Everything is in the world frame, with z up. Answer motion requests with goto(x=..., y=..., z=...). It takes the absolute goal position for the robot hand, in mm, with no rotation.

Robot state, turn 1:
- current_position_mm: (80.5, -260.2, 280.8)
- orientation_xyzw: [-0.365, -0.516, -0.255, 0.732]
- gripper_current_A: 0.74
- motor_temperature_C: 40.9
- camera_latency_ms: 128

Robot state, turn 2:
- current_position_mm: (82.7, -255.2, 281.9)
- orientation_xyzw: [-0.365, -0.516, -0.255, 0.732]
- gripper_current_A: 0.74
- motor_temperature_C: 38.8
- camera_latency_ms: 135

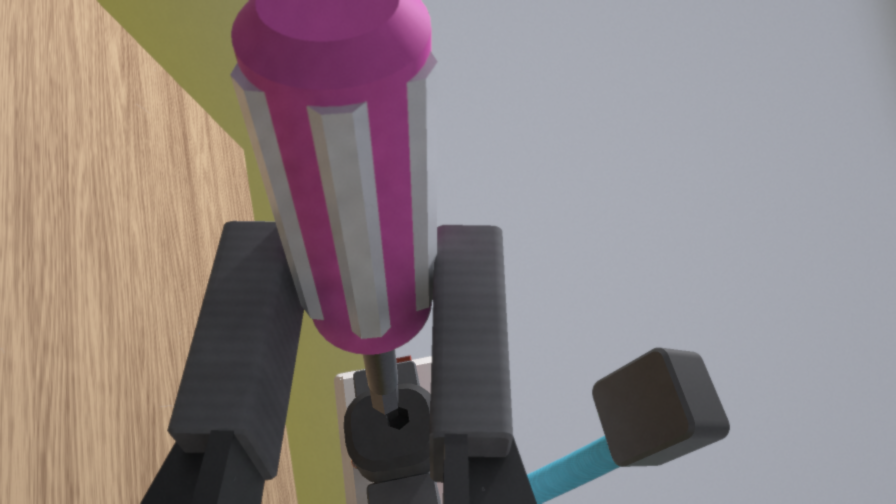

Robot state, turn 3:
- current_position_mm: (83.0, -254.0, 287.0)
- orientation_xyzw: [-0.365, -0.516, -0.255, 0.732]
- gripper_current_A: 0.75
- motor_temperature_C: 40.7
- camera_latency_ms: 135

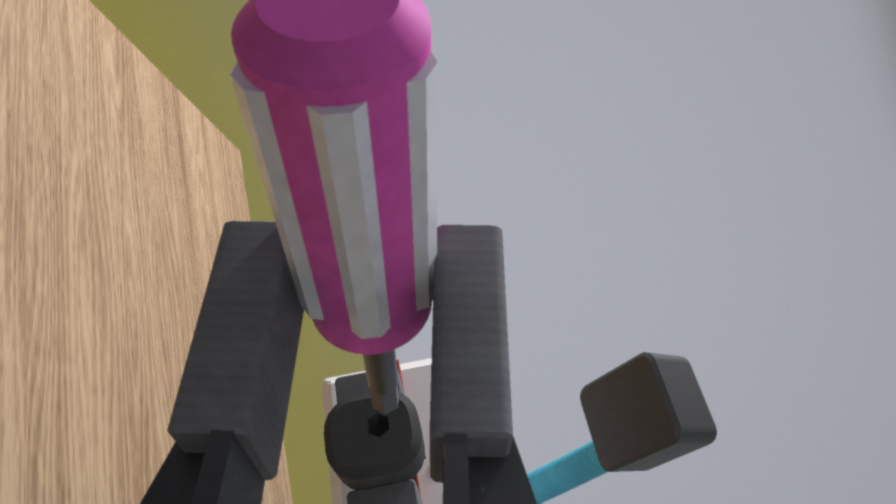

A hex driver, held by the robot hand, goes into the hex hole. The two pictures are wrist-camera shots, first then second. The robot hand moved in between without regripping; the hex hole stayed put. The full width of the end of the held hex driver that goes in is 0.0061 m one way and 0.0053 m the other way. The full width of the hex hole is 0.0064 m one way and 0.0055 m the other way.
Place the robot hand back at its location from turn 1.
goto(x=80.5, y=-260.2, z=280.8)
